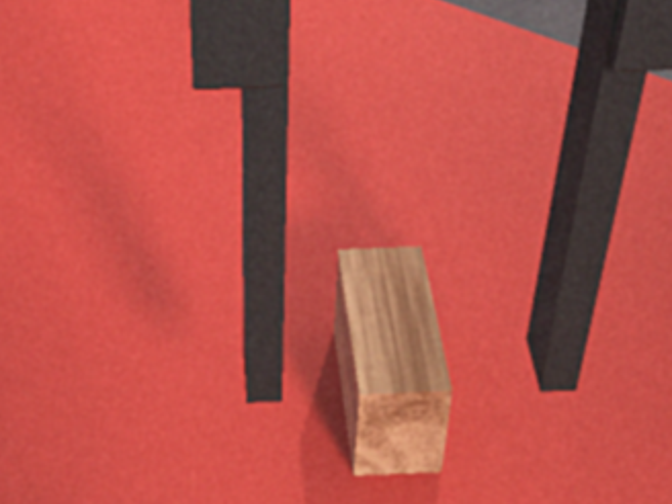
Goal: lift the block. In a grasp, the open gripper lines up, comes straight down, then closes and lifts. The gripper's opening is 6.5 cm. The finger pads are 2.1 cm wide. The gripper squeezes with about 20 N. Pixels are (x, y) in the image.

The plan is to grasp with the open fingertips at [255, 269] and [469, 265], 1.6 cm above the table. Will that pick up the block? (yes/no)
no
